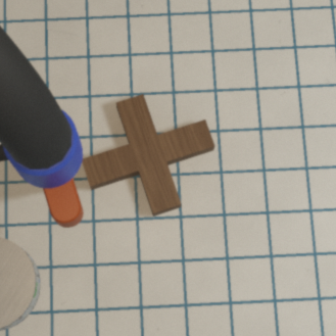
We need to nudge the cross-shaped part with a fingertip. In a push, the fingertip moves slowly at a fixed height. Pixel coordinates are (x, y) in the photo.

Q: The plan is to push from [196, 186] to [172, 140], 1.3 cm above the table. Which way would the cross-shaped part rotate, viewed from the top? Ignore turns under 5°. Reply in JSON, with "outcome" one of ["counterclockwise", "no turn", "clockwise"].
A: {"outcome": "counterclockwise"}
